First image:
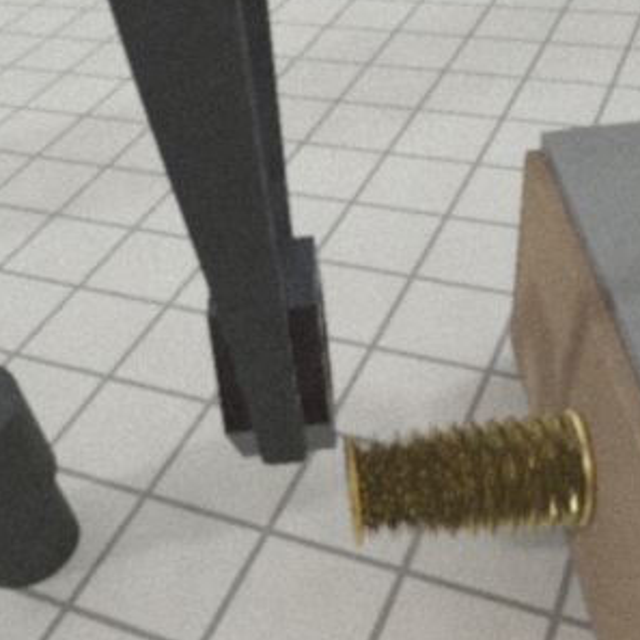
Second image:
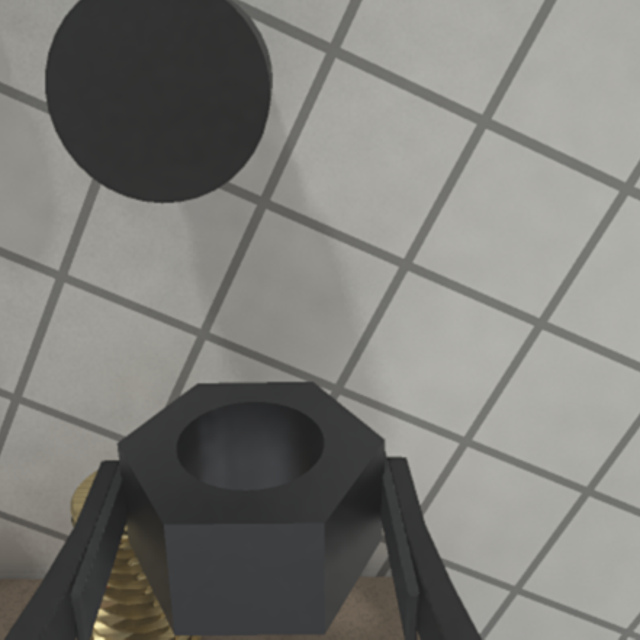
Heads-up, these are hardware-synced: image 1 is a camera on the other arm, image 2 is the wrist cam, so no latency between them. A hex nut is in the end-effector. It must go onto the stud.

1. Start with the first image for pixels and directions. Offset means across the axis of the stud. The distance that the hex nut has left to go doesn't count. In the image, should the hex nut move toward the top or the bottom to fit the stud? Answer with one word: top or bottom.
bottom
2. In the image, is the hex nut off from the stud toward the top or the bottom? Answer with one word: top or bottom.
top
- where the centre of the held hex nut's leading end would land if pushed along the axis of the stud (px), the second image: x=255, y=549
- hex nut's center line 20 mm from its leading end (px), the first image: x=230, y=356
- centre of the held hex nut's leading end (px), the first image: x=326, y=346
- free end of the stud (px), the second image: x=129, y=491
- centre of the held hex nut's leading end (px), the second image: x=254, y=541
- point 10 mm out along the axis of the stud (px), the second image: x=124, y=448
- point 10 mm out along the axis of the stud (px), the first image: x=299, y=495
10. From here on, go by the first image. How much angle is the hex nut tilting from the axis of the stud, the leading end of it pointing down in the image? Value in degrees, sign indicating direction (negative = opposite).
0
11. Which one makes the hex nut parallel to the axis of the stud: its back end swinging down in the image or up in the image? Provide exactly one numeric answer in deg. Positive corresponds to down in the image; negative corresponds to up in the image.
0
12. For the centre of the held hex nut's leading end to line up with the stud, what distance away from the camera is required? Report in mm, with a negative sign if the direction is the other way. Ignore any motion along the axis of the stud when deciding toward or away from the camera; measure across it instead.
-7
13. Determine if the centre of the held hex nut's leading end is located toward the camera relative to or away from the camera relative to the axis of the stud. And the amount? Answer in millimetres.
away, 7 mm
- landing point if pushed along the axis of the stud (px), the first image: x=335, y=345
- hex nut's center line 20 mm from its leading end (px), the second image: x=250, y=443
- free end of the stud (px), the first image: x=348, y=490
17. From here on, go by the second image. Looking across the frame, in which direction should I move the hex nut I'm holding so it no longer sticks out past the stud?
To the left.
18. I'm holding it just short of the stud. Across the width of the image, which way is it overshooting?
To the right.
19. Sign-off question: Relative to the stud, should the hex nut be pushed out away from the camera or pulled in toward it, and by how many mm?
Out away from the camera, 20 mm
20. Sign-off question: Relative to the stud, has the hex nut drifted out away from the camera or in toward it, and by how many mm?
In toward the camera, 20 mm
